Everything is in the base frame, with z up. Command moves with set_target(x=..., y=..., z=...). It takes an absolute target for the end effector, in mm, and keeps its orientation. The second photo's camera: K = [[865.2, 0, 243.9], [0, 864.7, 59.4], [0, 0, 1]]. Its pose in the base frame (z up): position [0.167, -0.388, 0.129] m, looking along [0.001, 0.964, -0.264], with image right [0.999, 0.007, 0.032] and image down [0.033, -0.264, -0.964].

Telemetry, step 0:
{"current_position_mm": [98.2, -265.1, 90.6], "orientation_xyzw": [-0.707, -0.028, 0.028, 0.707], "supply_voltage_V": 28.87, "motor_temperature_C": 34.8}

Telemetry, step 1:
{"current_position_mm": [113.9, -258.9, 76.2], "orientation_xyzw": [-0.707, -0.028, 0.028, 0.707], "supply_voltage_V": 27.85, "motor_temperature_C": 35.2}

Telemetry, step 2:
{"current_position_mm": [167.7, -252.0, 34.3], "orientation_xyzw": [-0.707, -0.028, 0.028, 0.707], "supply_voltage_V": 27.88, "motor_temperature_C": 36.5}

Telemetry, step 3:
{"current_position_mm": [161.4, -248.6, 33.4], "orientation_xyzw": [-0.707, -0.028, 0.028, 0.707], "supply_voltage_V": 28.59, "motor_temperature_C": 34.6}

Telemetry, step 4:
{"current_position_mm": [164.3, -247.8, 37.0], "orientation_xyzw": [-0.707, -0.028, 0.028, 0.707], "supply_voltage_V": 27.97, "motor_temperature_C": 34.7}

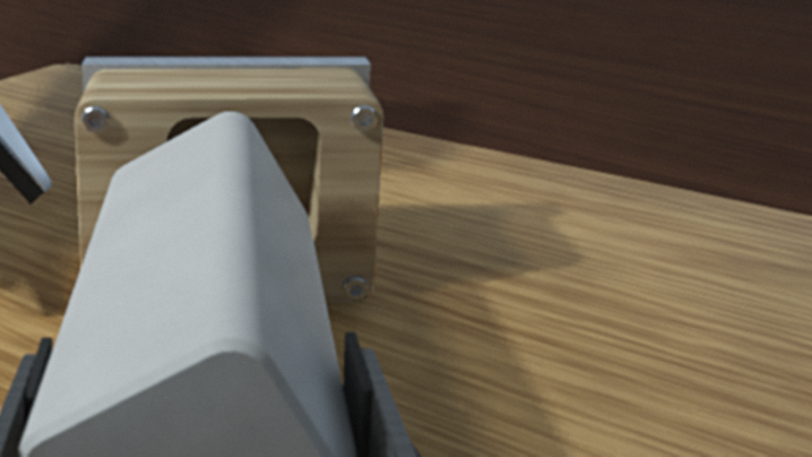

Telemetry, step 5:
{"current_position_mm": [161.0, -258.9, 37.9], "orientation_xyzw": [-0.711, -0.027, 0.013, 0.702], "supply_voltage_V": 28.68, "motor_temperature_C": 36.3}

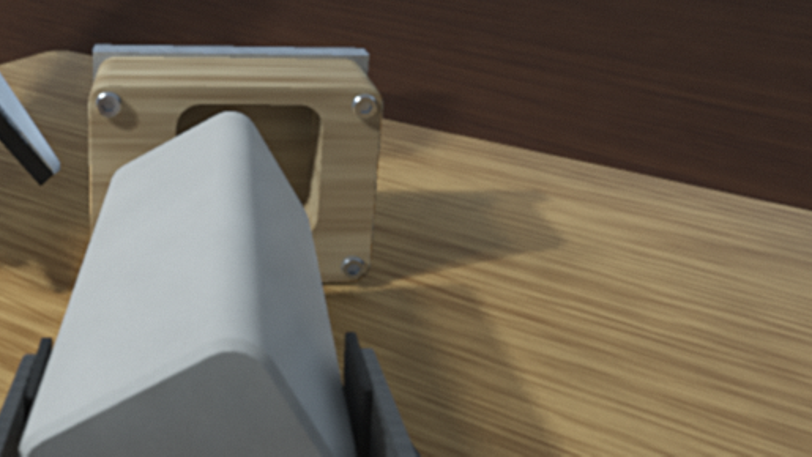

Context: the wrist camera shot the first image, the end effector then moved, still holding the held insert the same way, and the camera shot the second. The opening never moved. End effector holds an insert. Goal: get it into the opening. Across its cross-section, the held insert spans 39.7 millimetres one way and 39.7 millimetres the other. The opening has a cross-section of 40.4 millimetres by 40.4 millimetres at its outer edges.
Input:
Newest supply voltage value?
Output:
28.68 V
